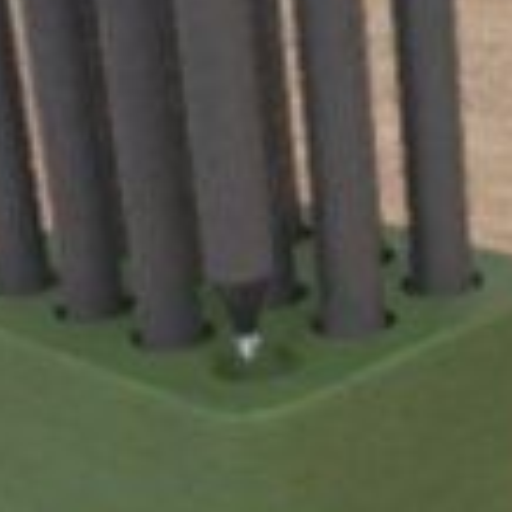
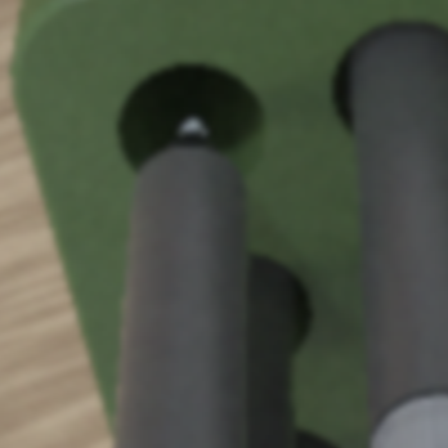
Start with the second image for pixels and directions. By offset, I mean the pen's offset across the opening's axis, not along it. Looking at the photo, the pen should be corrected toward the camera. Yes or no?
No

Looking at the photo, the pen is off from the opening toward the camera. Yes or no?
Yes

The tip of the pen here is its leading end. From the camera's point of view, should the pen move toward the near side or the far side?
Toward the far side.
